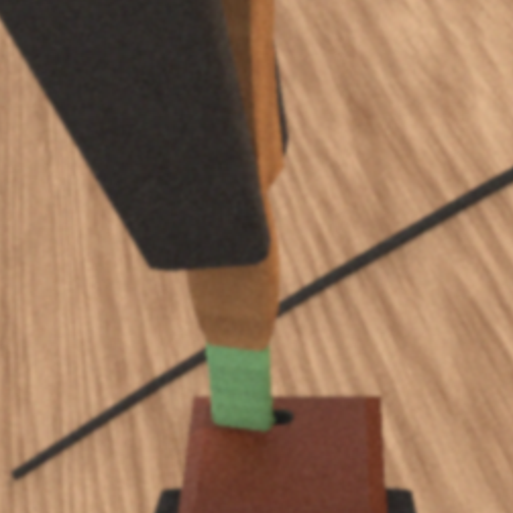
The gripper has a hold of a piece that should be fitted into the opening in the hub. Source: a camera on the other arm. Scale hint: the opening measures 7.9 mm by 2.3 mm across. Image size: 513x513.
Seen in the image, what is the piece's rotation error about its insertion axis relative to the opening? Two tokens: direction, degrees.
clockwise 14

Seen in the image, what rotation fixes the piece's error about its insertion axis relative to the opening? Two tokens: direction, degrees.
anticlockwise 14

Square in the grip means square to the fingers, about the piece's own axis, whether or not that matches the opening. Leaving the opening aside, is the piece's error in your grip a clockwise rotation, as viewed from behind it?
Yes

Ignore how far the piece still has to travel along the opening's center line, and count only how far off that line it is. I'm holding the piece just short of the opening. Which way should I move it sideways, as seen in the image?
Right.

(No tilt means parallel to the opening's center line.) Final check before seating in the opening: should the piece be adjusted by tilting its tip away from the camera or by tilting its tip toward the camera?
It should be adjusted by tilting its tip 10° away from the camera.

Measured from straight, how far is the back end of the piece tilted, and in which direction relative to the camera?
10°, away from the camera

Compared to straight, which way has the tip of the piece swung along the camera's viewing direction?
Toward the camera

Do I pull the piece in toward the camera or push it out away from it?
Push it out away from the camera, 1.8 mm.

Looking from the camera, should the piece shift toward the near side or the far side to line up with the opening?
Far side
